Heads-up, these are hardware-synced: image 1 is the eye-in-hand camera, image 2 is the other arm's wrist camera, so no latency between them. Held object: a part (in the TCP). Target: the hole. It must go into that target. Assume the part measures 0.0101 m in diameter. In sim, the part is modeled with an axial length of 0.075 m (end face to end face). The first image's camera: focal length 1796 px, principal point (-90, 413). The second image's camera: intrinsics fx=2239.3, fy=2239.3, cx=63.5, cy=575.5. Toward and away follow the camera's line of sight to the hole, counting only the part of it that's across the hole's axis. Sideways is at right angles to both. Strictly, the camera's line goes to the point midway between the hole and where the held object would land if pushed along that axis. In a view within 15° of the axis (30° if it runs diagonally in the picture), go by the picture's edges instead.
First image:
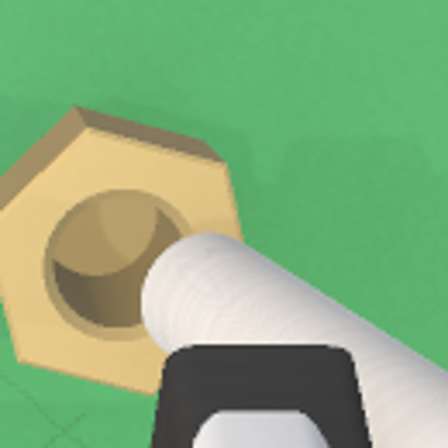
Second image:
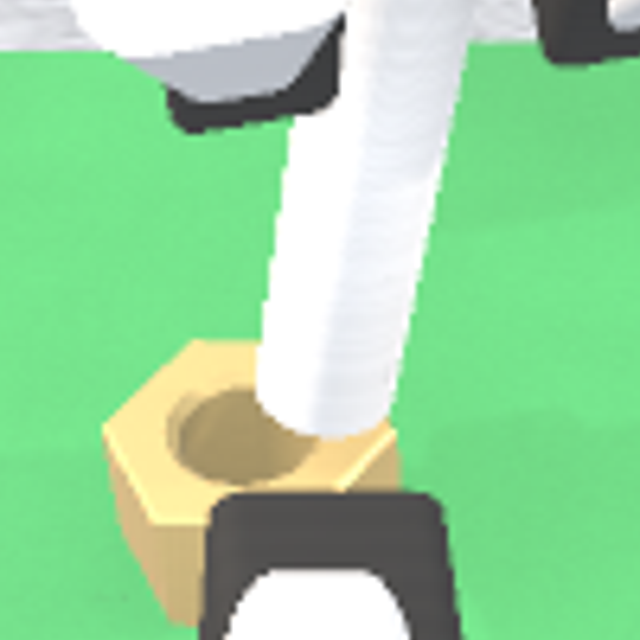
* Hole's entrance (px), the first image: (121, 266)
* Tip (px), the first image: (203, 297)
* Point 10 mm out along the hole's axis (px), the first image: (136, 297)
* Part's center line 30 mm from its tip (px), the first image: (374, 424)
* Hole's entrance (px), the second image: (246, 426)
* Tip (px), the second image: (324, 388)
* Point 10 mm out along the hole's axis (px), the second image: (233, 327)
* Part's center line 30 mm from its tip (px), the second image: (386, 43)
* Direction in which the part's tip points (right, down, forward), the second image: [-0.04, 0.66, 0.75]
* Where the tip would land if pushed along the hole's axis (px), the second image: (327, 427)
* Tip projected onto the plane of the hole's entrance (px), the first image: (196, 285)
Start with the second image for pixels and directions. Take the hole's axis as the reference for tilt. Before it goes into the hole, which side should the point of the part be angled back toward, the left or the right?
It should be angled back toward the right.
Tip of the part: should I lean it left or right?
Right.
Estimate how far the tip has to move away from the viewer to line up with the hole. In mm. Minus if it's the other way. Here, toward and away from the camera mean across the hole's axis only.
1.1
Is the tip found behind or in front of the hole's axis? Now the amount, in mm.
In front, 1.1 mm
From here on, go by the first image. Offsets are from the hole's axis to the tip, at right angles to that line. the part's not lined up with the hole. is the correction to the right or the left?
to the left
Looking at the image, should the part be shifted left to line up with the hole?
Yes
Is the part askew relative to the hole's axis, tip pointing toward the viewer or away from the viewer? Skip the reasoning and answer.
Toward
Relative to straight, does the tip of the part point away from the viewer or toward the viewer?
toward
